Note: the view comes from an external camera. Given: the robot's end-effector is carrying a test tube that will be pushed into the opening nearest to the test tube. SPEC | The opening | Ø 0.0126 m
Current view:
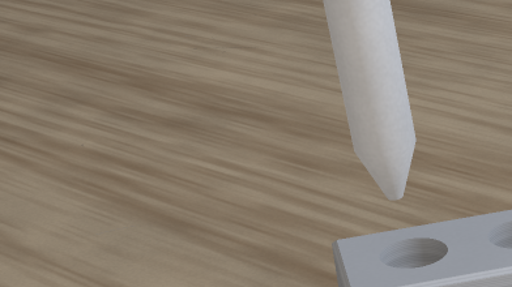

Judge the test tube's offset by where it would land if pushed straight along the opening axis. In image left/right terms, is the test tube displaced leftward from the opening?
Yes
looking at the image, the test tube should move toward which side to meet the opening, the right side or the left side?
the right side
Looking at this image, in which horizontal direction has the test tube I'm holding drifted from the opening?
To the left.
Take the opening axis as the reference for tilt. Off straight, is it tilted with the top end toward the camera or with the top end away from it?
Top away
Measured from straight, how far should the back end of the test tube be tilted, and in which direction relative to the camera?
3°, toward the camera
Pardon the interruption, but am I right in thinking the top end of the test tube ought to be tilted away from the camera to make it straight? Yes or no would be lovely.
No
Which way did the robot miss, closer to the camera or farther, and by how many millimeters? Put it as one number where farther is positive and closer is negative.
+1.8 mm
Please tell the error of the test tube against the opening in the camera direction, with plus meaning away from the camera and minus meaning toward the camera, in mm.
+1.8 mm
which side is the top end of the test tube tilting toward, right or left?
left
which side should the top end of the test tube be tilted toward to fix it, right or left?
right
